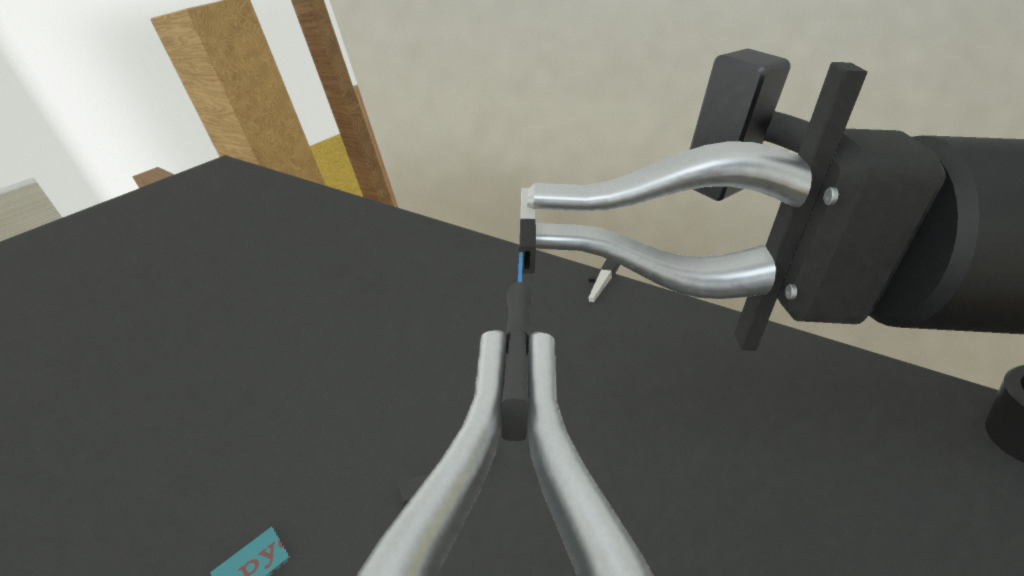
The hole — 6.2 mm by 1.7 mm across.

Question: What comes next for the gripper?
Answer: Swing the held component's rear end 3° to the near side, pivoting on its tip. Move the held component 1.7 mm right and 7.0 mm to the far side. Then push it straight in.
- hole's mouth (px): [527, 260]
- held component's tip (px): [520, 258]
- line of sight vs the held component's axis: 37°
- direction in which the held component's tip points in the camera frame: [0.05, -0.63, 0.77]
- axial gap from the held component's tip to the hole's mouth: 9.9 mm
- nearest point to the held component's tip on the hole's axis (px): [526, 280]
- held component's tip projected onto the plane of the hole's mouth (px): [521, 239]
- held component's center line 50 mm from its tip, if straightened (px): [516, 405]
